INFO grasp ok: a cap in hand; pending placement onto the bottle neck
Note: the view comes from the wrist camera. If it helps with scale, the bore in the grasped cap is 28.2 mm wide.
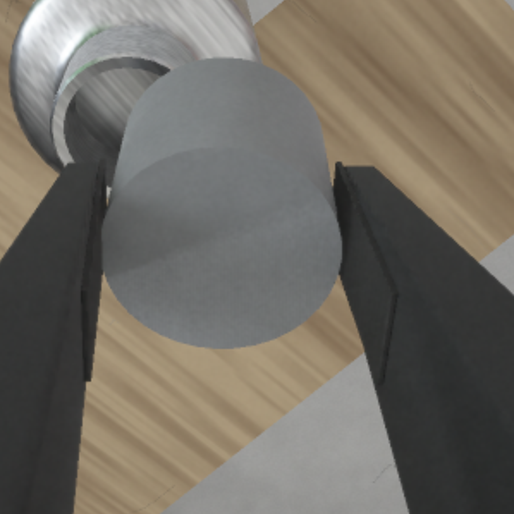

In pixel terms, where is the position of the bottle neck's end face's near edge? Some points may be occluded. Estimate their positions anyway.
[129, 56]
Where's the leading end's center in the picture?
[222, 150]
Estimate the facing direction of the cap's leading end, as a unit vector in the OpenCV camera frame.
[0.07, -0.53, 0.85]
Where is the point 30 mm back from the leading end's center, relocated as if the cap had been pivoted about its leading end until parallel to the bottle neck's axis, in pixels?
[231, 238]
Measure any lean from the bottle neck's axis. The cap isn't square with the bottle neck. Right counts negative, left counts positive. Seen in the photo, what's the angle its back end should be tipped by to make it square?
-3°
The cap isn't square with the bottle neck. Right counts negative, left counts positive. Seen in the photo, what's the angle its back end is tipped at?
3°
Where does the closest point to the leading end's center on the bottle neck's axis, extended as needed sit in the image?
[124, 156]
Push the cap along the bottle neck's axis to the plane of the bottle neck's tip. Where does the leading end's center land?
[220, 126]
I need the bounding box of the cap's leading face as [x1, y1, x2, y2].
[123, 56, 323, 234]
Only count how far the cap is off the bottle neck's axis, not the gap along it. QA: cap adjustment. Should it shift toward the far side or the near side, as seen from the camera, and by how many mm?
Far side, 1.4 mm
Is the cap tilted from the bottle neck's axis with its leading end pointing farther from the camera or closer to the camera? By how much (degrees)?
closer, 5°
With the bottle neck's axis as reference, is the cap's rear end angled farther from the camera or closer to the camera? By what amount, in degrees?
farther, 5°
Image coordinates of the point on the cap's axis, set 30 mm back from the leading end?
[219, 254]
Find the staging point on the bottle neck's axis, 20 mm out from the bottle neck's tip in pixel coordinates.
[121, 178]
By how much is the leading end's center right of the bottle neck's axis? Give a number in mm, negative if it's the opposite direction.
15.7
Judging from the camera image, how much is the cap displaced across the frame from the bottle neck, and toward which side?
15.7 mm toward the right
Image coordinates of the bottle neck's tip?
[128, 131]
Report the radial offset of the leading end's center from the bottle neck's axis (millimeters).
15.8 mm
